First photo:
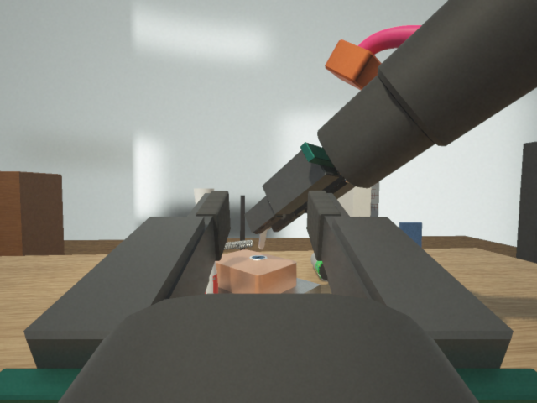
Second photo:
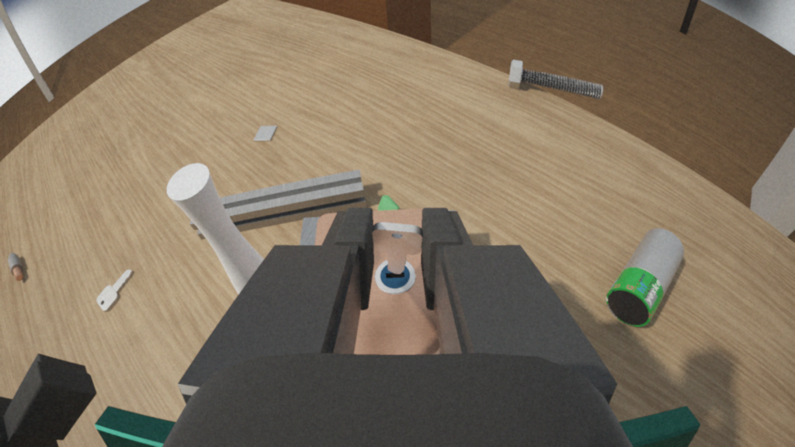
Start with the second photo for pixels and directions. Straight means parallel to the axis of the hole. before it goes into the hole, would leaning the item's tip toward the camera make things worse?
no

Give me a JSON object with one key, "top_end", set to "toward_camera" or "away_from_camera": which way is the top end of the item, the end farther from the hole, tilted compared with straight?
{"top_end": "toward_camera"}

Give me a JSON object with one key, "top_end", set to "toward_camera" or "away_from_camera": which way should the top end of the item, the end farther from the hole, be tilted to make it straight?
{"top_end": "away_from_camera"}

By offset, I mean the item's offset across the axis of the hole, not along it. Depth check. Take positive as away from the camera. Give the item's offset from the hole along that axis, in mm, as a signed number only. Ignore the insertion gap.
-3.2

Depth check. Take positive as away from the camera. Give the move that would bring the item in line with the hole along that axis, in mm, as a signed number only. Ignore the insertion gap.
+3.2

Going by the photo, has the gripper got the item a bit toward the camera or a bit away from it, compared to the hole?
A bit toward the camera, 3.2 mm.

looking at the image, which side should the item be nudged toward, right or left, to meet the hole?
left

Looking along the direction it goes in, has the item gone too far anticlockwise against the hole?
No

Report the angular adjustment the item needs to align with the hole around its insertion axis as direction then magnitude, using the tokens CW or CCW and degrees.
CCW 8

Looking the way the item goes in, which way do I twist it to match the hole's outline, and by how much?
Counterclockwise, 8°

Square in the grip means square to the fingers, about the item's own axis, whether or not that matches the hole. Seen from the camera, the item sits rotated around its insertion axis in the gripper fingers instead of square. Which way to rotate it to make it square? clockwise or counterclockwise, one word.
counterclockwise

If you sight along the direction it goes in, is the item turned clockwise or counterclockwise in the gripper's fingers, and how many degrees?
Clockwise, 6 degrees

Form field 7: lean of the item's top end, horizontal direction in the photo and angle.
Right, 2°

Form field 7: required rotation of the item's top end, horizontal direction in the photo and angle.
Left, 2°
